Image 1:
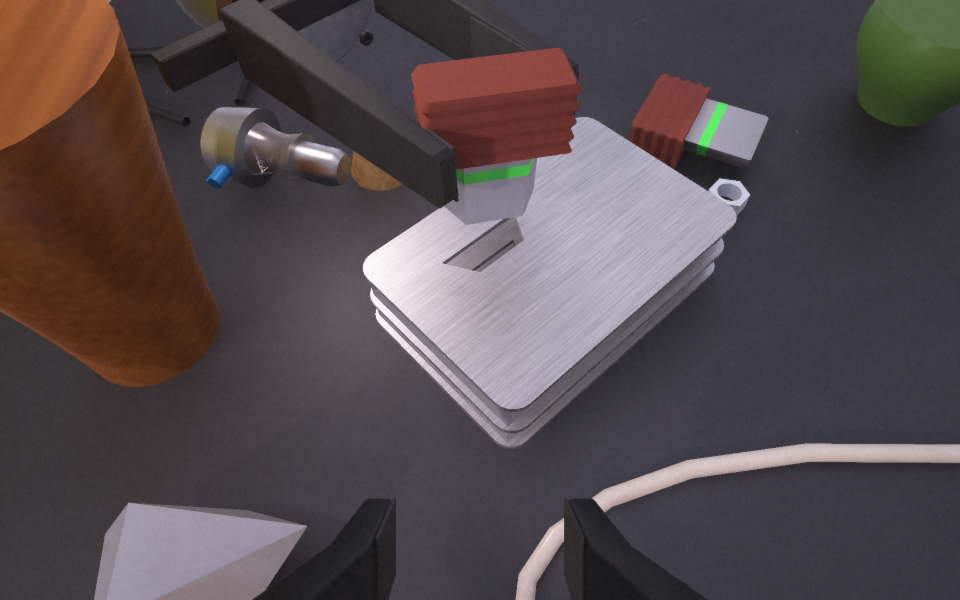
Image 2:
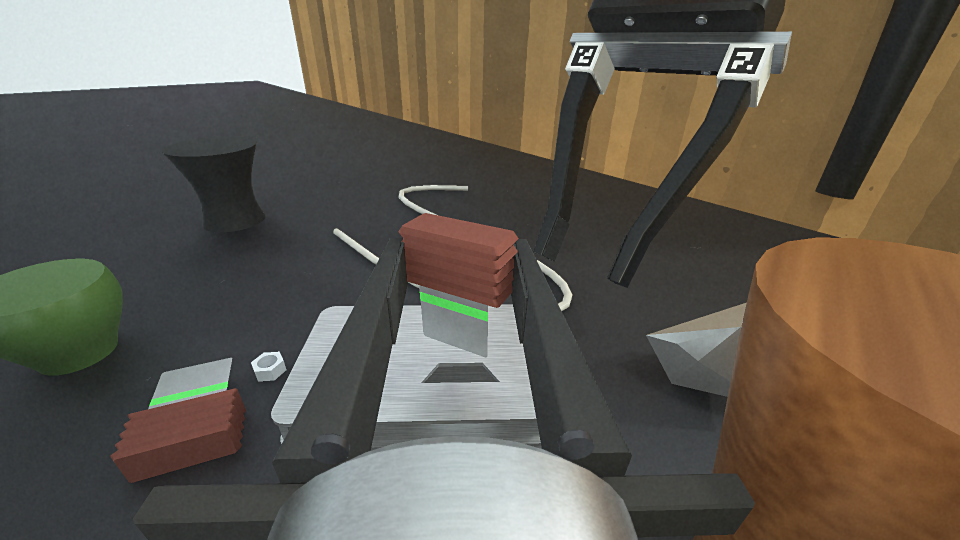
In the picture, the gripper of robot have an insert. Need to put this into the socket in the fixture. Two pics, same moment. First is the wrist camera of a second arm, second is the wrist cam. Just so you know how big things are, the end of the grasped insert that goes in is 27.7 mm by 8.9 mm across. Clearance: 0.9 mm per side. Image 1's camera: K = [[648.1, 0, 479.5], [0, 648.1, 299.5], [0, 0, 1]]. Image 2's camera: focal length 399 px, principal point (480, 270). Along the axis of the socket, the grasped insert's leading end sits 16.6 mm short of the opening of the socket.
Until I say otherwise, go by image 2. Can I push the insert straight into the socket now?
Not yet. Turn the insert 30 degrees anticlockwise, as seen from its rear end. Then slide it straight in.
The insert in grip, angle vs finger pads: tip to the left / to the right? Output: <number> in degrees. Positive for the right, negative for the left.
1
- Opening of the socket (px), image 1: (490, 246)
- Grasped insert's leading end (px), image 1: (490, 209)
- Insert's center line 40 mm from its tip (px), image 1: (495, 95)
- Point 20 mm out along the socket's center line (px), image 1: (490, 201)
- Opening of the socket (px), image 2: (460, 372)
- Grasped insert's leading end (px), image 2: (460, 340)
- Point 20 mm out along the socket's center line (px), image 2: (460, 333)
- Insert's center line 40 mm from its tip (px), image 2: (457, 245)
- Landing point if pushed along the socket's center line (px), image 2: (460, 372)
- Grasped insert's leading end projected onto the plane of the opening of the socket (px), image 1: (491, 246)
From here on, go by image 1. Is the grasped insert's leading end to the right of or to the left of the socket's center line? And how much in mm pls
Right, 0.2 mm
